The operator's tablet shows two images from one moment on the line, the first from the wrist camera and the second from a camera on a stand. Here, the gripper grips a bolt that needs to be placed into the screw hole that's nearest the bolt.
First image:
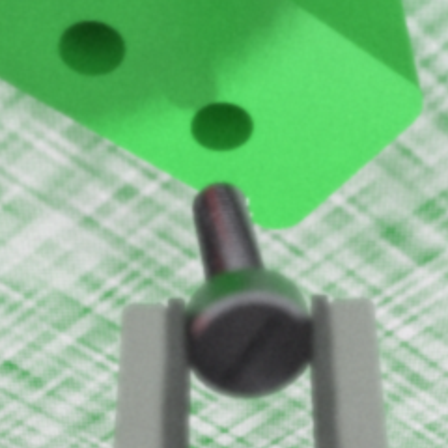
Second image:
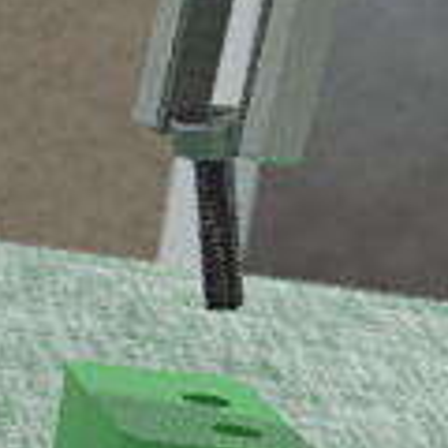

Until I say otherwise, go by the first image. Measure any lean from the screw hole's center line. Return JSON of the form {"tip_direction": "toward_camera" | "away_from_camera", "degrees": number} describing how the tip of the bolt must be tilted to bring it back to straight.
{"tip_direction": "toward_camera", "degrees": 15}

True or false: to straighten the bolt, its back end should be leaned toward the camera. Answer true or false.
false

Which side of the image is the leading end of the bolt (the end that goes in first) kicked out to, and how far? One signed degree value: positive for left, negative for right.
5°

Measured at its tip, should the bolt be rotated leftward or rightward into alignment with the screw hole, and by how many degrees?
Rightward, 5°
